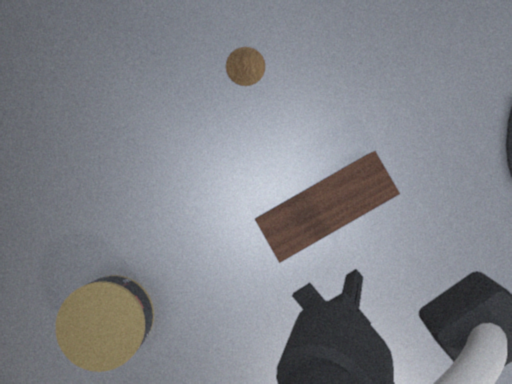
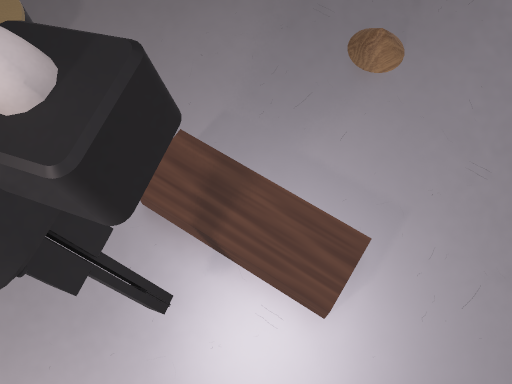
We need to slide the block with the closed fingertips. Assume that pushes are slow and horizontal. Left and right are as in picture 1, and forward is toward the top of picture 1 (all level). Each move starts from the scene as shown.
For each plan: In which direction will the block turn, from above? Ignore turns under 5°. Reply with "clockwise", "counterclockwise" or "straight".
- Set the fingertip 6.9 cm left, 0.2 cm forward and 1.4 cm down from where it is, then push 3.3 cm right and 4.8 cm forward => clockwise
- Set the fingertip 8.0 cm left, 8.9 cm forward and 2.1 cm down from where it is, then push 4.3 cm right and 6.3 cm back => counterclockwise
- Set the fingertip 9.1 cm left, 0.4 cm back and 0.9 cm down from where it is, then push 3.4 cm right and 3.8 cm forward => straight
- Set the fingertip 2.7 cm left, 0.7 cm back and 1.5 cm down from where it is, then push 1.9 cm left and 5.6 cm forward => clockwise
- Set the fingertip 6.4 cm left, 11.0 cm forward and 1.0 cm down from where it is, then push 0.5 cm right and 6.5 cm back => counterclockwise
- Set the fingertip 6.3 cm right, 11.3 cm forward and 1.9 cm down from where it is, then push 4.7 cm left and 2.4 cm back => straight
